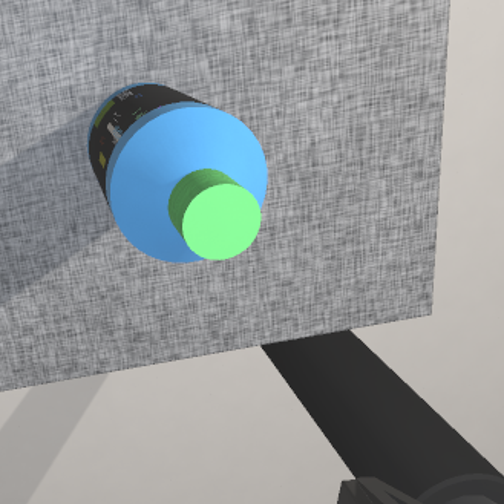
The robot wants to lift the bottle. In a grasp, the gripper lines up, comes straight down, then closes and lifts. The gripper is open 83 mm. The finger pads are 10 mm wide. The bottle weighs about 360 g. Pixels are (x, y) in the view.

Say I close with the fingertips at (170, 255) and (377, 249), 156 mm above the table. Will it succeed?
No.
